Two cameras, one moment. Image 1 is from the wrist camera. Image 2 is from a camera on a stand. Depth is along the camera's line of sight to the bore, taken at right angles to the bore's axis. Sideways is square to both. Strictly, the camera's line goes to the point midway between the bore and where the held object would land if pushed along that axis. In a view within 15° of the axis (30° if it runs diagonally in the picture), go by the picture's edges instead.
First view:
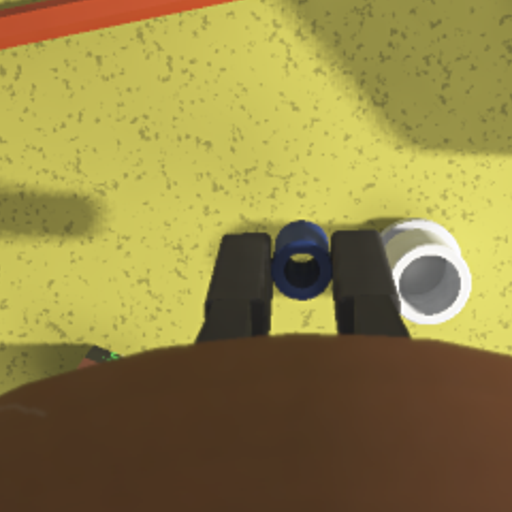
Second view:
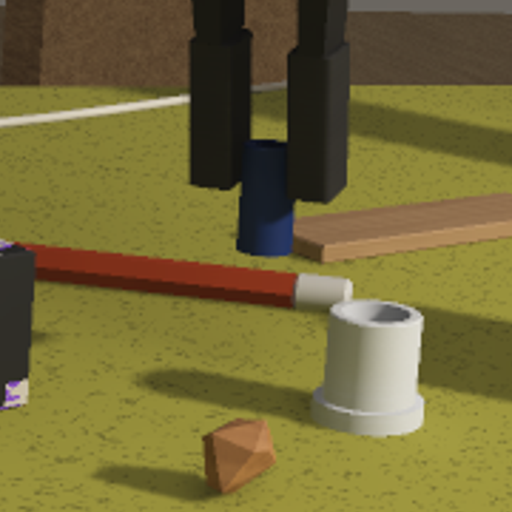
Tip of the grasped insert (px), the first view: [301, 246]
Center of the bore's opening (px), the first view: [429, 285]
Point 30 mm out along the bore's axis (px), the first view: [457, 326]
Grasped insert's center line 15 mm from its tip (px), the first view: [301, 261]
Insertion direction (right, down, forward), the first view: [-0.05, -0.20, 0.98]
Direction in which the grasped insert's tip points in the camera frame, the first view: [-0.03, -0.18, 0.98]
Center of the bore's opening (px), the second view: [376, 312]
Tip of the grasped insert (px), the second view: [263, 250]
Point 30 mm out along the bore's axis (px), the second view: [389, 171]
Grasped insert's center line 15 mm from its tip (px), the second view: [268, 181]
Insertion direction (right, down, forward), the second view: [-0.10, 0.98, 0.19]
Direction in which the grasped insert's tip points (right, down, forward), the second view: [-0.09, 0.98, 0.17]
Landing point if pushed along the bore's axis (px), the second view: [261, 278]
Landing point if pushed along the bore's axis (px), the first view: [301, 240]
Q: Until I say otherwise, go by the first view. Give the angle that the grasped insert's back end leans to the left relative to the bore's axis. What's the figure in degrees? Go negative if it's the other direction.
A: 1
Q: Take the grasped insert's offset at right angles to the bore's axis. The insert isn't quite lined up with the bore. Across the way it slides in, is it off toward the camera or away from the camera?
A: toward
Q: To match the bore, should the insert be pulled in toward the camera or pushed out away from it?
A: Pushed out
